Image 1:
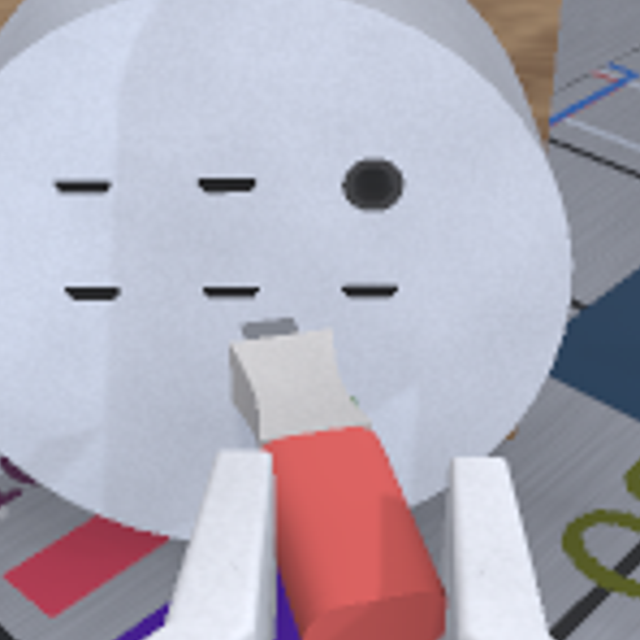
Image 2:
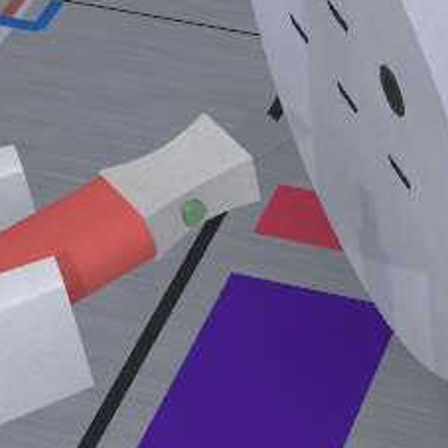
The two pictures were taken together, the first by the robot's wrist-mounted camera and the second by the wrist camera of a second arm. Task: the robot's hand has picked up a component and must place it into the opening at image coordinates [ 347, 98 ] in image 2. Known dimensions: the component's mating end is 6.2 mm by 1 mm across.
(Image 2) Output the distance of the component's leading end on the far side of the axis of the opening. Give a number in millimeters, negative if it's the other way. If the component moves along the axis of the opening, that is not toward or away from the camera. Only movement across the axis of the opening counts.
-5.6
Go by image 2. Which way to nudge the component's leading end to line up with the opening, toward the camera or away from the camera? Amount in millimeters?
5.6 mm away
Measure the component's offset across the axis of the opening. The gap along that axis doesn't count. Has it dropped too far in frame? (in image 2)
Yes
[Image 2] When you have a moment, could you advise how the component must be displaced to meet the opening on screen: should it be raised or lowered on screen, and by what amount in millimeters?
Raised, 0.8 mm
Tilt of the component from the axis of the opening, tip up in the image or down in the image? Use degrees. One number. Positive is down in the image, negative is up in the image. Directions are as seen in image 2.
-9
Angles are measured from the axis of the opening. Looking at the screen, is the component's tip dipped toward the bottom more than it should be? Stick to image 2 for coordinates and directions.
No
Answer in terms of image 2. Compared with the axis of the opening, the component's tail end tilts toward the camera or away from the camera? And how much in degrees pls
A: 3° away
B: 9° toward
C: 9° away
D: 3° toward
B
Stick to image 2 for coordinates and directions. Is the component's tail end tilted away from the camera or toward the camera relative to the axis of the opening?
Toward
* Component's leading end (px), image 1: (266, 323)
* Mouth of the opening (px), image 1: (230, 292)
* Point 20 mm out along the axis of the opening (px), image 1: (224, 393)
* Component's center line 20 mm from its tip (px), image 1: (306, 435)
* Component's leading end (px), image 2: (281, 128)
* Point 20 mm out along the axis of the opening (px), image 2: (213, 146)
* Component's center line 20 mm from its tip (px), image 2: (155, 200)
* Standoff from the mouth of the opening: 11.4 mm
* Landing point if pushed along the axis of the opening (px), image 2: (358, 100)
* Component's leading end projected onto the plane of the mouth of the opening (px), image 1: (268, 269)
